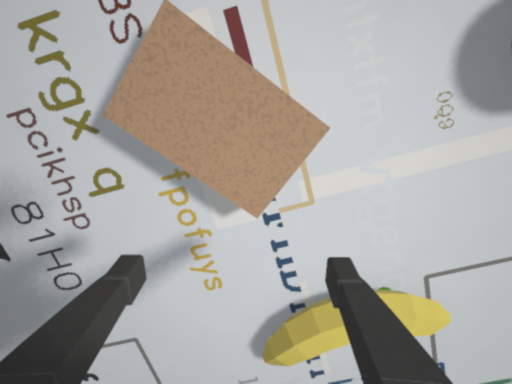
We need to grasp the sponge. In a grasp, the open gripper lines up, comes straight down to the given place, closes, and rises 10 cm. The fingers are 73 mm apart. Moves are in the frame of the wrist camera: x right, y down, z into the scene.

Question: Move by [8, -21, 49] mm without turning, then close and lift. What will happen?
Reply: The fingers miss it, and close on air.

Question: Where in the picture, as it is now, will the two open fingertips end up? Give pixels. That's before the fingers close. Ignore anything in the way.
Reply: [191, 208] and [319, 209]

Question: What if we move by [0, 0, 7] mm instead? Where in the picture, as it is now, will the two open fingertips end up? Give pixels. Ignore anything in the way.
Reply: [151, 263] and [321, 265]

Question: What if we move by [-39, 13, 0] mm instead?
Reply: [49, 299] and [228, 302]

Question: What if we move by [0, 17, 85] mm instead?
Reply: [190, 260] and [297, 262]

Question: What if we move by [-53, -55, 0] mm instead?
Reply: [15, 131] and [194, 132]

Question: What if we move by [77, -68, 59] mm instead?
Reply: [310, 130] and [432, 130]

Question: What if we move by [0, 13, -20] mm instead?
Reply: [123, 322] and [339, 325]

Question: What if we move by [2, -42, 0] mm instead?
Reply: [150, 165] and [330, 166]

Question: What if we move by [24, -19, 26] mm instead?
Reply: [212, 215] and [361, 217]
